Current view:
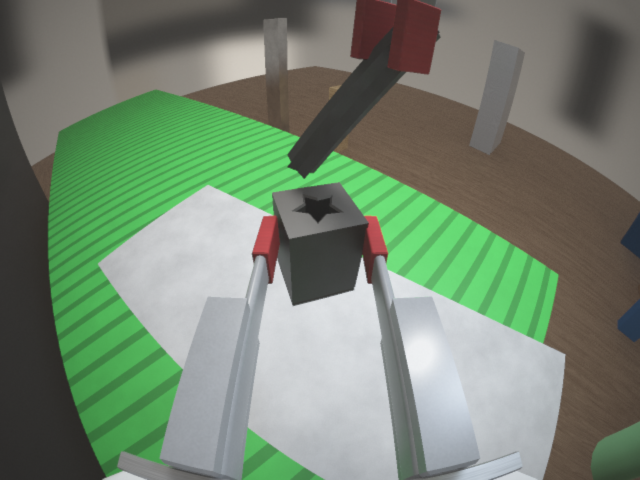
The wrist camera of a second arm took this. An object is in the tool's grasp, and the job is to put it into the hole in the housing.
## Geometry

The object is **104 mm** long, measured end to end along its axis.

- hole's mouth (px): [317, 206]
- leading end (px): [298, 166]
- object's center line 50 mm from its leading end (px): [353, 101]
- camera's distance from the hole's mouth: 14.0 cm
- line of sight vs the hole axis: 53°
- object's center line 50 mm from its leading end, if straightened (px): [299, 81]
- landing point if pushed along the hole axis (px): [298, 174]

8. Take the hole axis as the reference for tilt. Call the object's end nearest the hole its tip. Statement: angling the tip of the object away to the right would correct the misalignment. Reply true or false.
true

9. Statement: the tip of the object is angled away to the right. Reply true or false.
false

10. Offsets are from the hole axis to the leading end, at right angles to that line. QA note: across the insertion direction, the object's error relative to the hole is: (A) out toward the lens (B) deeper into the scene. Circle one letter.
B

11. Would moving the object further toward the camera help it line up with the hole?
Yes

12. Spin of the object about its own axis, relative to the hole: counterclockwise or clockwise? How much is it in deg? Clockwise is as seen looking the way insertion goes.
counterclockwise, 24°

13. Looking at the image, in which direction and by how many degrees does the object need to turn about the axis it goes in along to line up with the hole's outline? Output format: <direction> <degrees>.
clockwise 24

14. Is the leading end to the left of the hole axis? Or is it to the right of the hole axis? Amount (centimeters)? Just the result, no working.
left, 1.0 cm

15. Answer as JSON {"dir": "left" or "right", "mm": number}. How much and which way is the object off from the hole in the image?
{"dir": "left", "mm": 10}

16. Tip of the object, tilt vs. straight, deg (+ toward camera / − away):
-7°

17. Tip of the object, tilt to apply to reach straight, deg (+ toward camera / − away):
7°
